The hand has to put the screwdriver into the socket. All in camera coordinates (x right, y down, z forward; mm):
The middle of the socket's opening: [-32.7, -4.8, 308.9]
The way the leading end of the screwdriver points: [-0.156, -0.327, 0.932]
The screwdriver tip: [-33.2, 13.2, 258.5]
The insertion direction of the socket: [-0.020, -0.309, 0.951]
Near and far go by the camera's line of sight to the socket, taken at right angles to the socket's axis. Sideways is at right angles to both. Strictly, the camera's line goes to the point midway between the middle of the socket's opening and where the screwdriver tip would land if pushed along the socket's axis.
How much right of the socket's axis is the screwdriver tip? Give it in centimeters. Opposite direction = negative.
-0.11
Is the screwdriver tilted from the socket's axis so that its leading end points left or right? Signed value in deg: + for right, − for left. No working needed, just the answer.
-8
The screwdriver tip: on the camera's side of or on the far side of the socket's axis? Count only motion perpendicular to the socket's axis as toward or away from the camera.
far side
